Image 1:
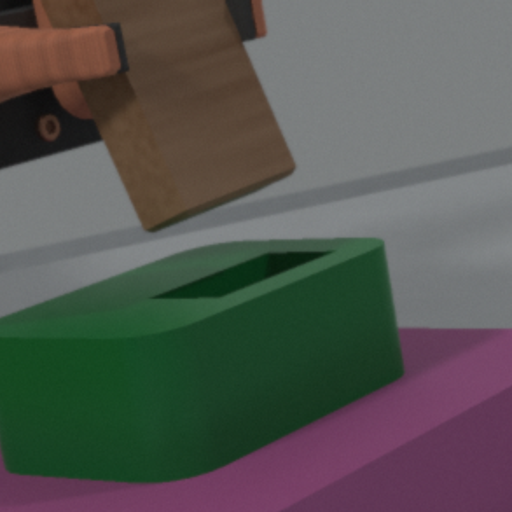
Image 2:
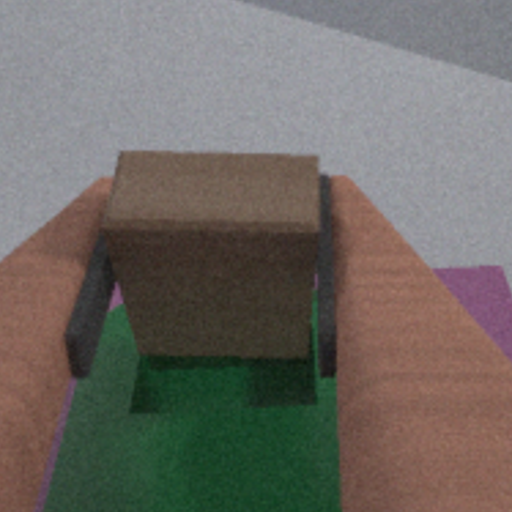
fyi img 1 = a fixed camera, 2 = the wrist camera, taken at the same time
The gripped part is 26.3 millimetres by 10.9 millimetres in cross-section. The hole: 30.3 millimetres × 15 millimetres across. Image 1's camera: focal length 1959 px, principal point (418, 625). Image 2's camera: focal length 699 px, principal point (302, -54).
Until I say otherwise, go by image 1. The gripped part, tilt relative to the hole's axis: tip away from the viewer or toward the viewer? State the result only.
Toward
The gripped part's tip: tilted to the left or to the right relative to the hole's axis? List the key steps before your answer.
Tip at (223, 203)
30 mm back along its center line: (144, 23)
If it were straight, that would be at (187, 9)
The difference has a component of 45.2 px to the left
At about 6.43 px/mm, that's 45.2 / 6.43 = 7.0 mm
Its top leans asin(7.0 / 30) = 13° that way, so its tip points to the right
Final answer: Right
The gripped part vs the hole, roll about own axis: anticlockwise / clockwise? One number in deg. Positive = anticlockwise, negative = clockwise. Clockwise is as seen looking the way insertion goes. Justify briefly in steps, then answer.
Across its tip, its midline runs from (171, 224) to (273, 183)
Matched to the hole, that would run from (173, 223) to (271, 184)
So it's rolled about 3° clockwise
Final answer: -3
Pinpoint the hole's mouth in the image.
(244, 274)
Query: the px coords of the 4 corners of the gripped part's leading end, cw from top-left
(153, 233), (189, 215), (292, 174), (255, 192)
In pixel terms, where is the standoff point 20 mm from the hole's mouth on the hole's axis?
(221, 150)
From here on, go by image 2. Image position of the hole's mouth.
(226, 365)
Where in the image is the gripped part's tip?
(226, 321)
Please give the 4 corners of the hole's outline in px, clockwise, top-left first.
(144, 330), (312, 322), (317, 404), (128, 414)
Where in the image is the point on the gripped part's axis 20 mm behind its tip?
(221, 263)
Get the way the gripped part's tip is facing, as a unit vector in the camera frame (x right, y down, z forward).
[-0.03, 0.77, 0.64]
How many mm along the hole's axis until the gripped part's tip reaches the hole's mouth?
11.7 mm
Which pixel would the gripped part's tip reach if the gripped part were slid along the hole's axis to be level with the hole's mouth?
(230, 370)
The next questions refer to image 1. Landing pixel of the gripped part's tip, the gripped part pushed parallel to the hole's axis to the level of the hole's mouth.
(237, 275)
